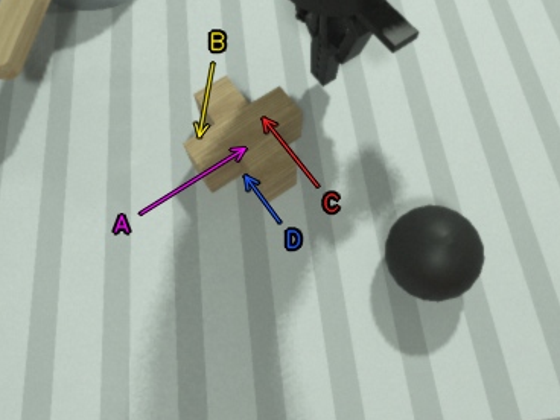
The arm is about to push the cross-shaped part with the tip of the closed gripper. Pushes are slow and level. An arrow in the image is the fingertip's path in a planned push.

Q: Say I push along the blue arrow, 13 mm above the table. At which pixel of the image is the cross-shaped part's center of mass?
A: [245, 139]

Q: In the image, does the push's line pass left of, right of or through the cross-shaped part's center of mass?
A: Left of it

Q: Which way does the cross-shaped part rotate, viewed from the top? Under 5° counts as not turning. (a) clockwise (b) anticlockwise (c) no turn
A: a
